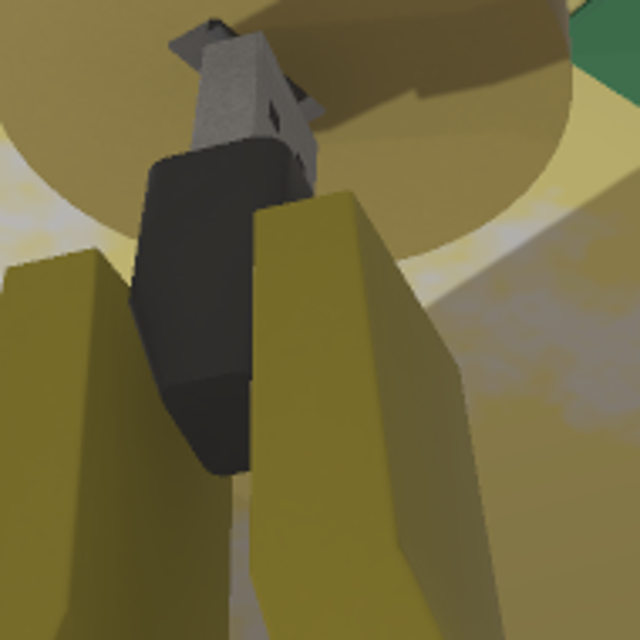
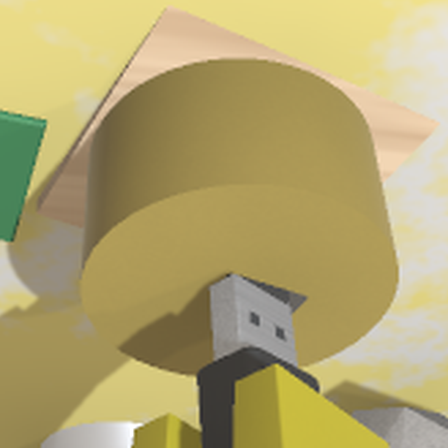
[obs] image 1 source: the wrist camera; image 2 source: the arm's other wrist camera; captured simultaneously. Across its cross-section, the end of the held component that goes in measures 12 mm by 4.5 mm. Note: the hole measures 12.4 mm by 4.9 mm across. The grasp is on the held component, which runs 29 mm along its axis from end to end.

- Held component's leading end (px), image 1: (262, 95)
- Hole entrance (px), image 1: (247, 78)
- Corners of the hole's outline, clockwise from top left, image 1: (164, 44), (216, 15), (328, 111), (277, 138)
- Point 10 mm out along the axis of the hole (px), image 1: (235, 184)
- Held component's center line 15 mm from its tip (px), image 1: (247, 248)
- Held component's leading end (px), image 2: (250, 296)
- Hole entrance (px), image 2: (260, 294)
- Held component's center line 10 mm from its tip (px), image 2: (257, 361)
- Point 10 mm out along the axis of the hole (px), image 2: (266, 356)
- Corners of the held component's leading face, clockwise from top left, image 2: (208, 285), (234, 271), (291, 306), (265, 318)
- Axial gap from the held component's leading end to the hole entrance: 0.6 mm
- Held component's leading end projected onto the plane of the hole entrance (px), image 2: (250, 292)
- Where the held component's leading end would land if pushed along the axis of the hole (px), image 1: (263, 89)

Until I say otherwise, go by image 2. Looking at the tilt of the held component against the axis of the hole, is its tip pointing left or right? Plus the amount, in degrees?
0°

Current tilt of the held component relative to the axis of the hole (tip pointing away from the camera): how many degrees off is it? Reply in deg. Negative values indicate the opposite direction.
-4

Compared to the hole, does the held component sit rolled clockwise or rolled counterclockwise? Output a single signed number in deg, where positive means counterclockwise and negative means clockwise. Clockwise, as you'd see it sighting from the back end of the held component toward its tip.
-20

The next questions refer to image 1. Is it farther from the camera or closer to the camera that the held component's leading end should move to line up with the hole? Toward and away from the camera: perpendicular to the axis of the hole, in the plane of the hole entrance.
Closer

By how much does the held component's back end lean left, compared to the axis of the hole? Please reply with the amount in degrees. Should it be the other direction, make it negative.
0
